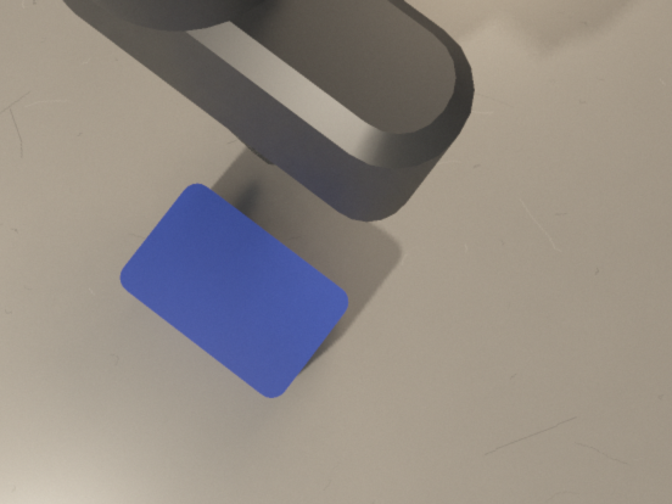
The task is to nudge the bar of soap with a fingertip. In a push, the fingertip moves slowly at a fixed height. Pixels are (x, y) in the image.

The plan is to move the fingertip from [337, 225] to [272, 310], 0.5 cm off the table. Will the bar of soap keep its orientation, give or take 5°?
No
